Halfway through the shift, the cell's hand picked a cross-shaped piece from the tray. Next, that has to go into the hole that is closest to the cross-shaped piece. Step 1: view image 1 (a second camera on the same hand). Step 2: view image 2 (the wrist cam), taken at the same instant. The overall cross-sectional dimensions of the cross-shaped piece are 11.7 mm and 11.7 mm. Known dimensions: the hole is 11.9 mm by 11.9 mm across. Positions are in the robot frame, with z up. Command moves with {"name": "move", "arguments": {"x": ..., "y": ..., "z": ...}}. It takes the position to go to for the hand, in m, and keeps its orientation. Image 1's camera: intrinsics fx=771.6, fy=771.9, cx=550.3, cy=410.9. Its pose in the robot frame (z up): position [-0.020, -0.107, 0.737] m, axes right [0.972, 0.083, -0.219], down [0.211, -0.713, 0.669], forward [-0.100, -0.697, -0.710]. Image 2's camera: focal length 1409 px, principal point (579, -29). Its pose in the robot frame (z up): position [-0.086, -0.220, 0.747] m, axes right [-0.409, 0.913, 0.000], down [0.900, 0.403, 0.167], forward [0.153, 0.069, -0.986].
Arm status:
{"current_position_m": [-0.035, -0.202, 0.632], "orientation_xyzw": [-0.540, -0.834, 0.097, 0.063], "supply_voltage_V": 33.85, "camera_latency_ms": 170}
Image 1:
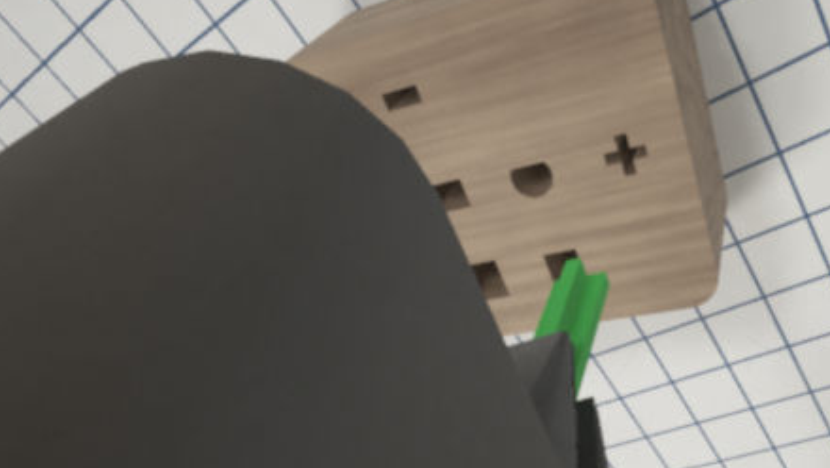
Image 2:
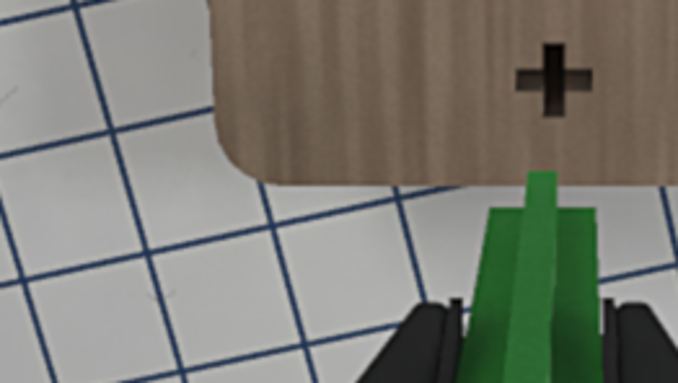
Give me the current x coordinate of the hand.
-0.035 m

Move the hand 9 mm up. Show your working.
Now at [-0.035, -0.202, 0.632]
Move by [0.000, 0.000, 0.009]
x: -0.035 + 0.000 = -0.035
y: -0.202 + 0.000 = -0.202
z: 0.632 + 0.009 = 0.641
Answer: {"name": "move", "arguments": {"x": -0.035, "y": -0.202, "z": 0.641}}
